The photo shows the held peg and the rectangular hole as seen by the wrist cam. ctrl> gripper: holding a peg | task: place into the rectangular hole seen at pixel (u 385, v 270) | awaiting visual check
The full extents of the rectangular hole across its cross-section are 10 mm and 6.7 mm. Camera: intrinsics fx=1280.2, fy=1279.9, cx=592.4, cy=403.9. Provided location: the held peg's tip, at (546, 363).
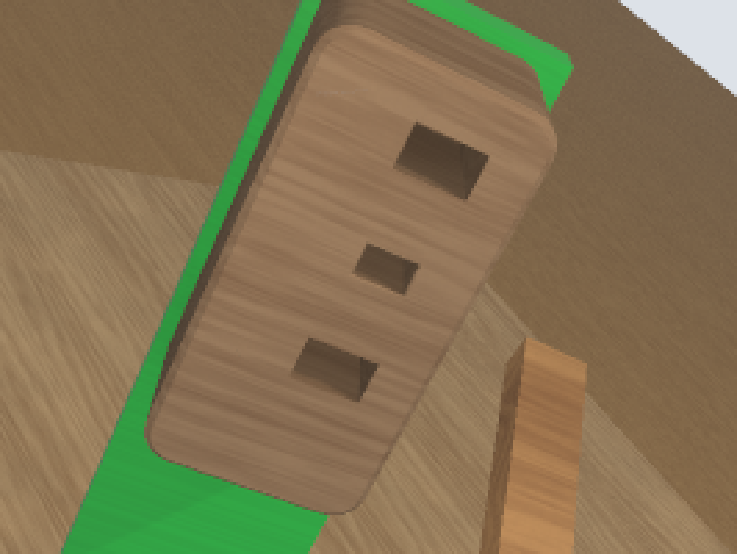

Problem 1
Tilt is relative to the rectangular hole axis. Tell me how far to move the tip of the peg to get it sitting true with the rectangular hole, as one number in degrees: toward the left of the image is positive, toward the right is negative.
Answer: 10°
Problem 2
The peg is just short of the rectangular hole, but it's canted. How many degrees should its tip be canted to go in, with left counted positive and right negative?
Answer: +10°
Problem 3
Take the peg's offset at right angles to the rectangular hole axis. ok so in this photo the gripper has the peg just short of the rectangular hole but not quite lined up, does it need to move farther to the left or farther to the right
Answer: farther to the left
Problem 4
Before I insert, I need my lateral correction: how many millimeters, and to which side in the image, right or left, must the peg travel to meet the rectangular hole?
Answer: 23.1 mm, left
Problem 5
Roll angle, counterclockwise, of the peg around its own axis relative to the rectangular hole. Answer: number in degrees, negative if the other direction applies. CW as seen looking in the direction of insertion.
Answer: 0
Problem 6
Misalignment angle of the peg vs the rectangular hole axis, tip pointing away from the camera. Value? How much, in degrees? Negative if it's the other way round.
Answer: -14
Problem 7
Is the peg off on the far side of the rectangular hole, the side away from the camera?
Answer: No
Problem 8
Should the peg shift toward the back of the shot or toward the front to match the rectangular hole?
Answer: Toward the back
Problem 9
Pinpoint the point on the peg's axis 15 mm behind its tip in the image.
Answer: (537, 447)
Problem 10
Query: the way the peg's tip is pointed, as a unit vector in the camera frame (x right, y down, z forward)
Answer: [0.05, -0.72, 0.69]
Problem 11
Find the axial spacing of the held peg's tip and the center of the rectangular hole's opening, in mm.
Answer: 66.0
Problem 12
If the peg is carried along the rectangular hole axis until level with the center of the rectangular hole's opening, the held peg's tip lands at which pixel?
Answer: (508, 173)
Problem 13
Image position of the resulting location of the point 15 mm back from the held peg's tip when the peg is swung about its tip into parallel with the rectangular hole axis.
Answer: (559, 425)
